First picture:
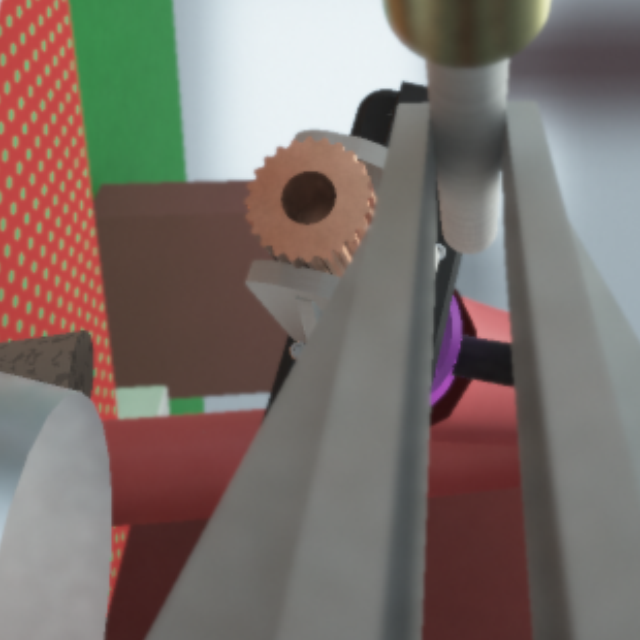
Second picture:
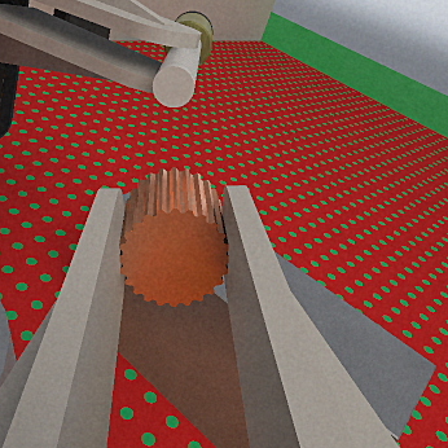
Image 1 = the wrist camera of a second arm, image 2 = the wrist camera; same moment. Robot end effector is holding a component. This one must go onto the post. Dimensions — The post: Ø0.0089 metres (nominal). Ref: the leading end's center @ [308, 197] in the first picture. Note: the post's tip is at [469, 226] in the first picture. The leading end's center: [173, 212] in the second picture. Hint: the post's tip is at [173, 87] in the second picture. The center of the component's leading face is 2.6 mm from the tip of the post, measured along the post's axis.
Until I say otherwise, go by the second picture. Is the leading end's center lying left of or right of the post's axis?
right
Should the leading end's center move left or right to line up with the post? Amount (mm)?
left, 6 mm
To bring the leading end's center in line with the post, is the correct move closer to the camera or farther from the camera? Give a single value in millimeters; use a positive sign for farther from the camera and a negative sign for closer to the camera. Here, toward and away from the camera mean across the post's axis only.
-27
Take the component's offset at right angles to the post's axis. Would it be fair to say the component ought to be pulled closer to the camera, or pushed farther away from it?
pulled
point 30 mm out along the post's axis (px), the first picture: [470, 277]
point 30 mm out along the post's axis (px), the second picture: [160, 125]
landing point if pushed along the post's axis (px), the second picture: [174, 207]
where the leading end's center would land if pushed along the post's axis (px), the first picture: [306, 191]
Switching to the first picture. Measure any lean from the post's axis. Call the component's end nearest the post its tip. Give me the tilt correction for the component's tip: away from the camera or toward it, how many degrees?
Away from the camera, 5°
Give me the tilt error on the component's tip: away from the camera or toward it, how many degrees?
Toward the camera, 5°
